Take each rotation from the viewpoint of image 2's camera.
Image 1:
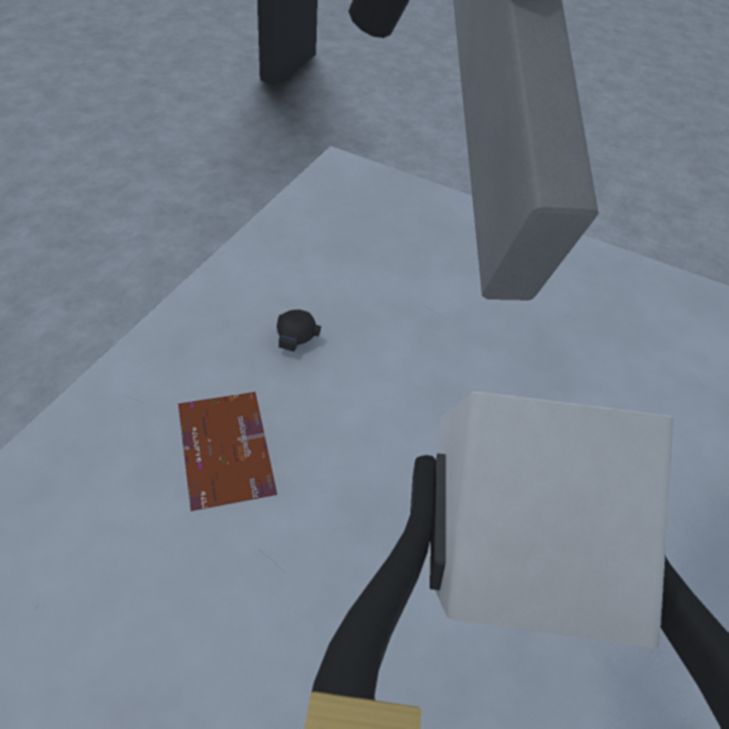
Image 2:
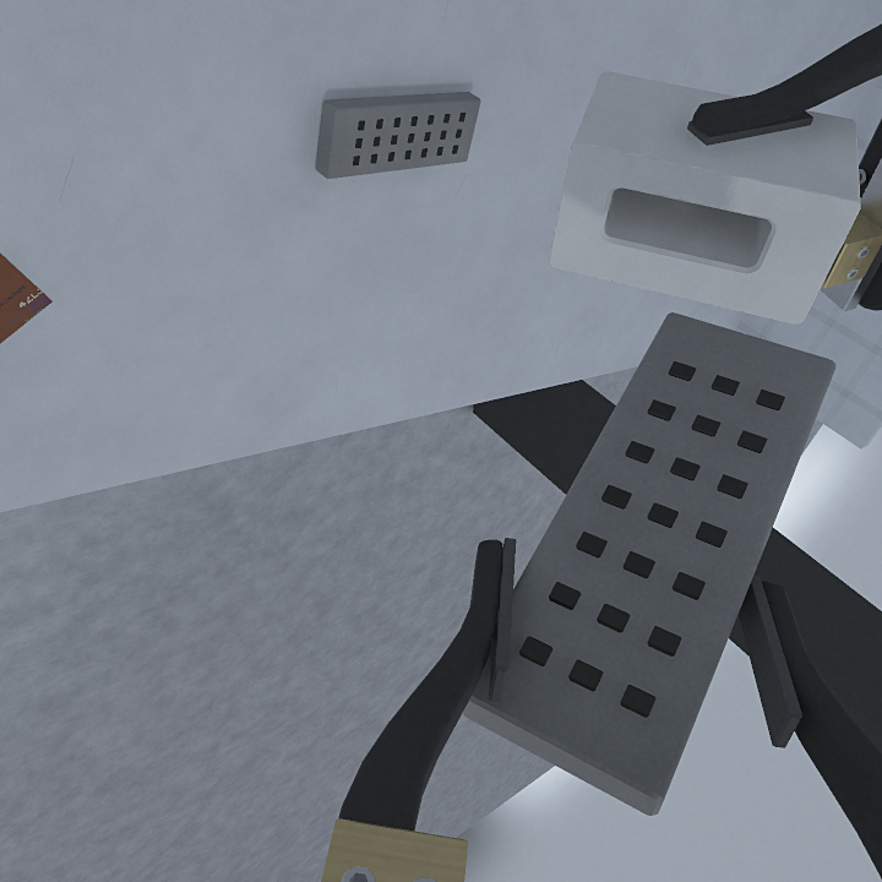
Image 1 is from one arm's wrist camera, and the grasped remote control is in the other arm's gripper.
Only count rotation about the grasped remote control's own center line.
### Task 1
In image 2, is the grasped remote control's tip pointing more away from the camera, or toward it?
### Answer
Away

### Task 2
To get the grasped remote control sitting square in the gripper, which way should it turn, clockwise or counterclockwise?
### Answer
Clockwise

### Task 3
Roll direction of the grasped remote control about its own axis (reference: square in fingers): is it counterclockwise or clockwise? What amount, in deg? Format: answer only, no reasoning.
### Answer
Counterclockwise, 10.2 degrees
